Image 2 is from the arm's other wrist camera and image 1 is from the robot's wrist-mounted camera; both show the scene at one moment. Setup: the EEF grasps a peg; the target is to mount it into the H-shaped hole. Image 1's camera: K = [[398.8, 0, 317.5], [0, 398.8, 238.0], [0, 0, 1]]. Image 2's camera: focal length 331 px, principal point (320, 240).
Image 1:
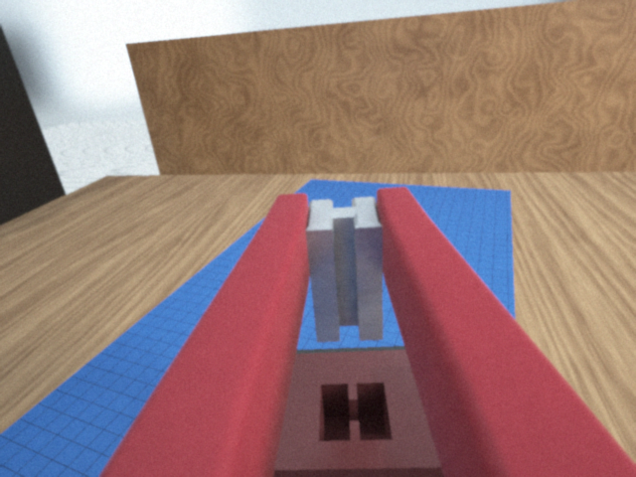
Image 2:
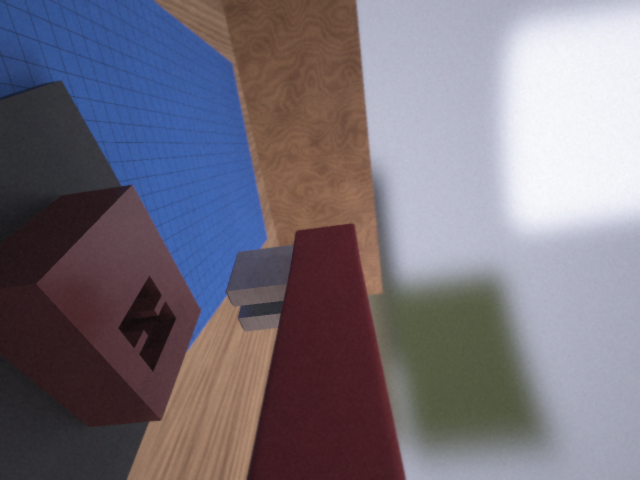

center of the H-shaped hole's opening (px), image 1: (353, 409)
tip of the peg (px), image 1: (348, 322)
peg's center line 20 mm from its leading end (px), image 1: (346, 272)
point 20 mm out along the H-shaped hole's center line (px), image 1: (351, 367)
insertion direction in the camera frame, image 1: [0.08, 0.89, 0.45]
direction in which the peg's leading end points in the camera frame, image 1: [0.08, 0.89, 0.45]
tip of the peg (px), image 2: (239, 291)
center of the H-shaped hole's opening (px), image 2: (151, 322)
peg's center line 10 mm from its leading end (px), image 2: (265, 288)
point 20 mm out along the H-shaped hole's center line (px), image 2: (204, 316)
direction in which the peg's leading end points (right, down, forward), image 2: [-0.99, 0.13, 0.08]
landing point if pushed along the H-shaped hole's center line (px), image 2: (162, 300)
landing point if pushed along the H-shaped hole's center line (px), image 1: (352, 386)
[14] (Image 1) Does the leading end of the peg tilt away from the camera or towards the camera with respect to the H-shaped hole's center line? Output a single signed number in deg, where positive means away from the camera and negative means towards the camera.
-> 0
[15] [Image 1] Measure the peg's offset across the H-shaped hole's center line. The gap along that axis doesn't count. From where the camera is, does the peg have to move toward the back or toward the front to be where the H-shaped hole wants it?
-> front
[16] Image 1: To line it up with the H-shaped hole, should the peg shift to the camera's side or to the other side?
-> the camera's side
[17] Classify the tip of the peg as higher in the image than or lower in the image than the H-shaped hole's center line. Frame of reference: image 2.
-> higher
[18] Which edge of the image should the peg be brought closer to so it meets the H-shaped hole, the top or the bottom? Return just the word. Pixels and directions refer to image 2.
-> bottom
